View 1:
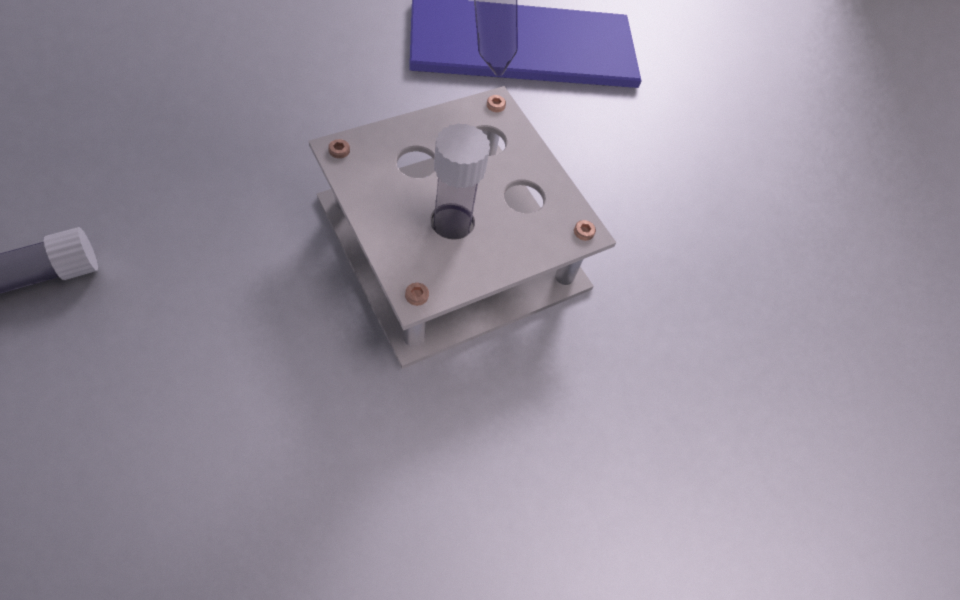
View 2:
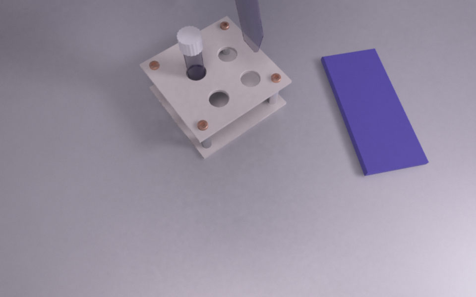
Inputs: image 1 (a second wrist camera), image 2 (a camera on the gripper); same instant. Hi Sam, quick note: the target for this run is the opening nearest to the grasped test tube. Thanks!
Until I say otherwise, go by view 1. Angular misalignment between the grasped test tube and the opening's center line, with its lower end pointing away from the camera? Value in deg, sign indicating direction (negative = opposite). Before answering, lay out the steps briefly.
If it were straight, the grasped test tube would be seen about 50° from end-on
It's seen about 40° from end-on
Its upper end leans 50 - 40 = 10° toward the camera, so its lower end points away from the camera
=> +10
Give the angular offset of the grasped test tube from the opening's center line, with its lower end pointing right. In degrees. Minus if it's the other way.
+9
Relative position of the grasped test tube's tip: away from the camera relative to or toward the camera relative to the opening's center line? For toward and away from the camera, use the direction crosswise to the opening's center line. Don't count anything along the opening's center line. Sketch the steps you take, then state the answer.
View 1: lower end at (499, 72), opening at (487, 140)
View 2: lower end at (256, 50), opening at (250, 78)
Let g be the gap along the axis, d the offset away from view 1's camera, and s the offset to the right in view 1
s ≈ 0.0 mm
In view 1 it looks 14.9 mm out along the axis: 0.7 g + 0.71 d = 14.9
In view 2 it looks 1.9 mm across the axis (right is positive): 1.0 d + 0.09 s = 1.9
Solving: g = 19.4 mm, d = 1.9 mm
=> away
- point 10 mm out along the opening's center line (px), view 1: (492, 109)
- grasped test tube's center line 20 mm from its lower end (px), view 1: (495, 1)
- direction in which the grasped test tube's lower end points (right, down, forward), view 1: [0.06, 0.35, 0.94]
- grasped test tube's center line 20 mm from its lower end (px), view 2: (248, 9)
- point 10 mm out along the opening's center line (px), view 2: (250, 64)
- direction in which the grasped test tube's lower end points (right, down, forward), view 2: [0.19, 0.53, 0.83]
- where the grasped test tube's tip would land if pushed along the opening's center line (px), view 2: (254, 78)
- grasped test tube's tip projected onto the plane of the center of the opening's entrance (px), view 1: (487, 134)
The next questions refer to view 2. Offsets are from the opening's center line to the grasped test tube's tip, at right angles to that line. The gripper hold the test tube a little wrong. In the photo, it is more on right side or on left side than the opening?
Right side
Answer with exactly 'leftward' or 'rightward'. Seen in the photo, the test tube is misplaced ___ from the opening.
rightward
